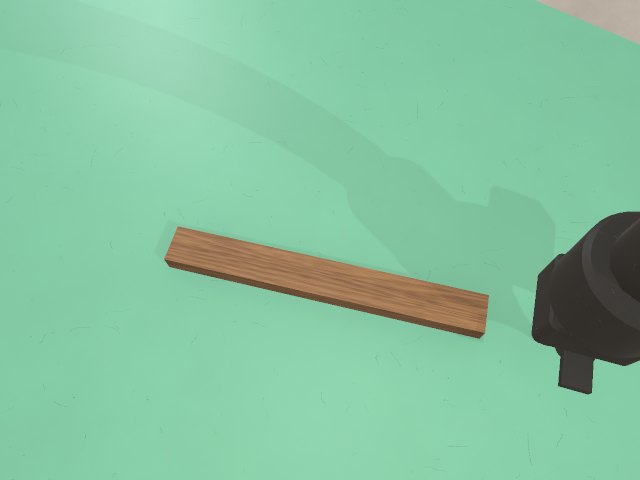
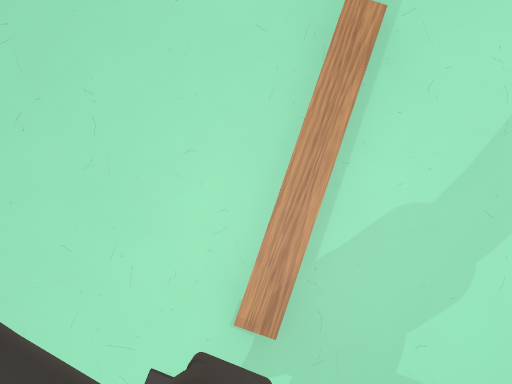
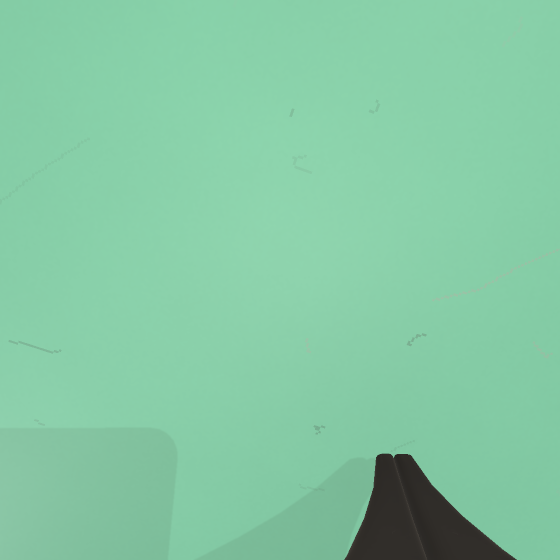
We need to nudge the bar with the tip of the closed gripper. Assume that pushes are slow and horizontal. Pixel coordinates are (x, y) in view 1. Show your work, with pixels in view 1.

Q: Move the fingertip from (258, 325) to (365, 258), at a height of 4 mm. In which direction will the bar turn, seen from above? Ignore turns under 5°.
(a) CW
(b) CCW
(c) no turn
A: Center of mass: (323, 280)
Looking along the push, its line passes 2 mm right of the center of mass.
That leaves almost no lever to turn it.
Answer: c
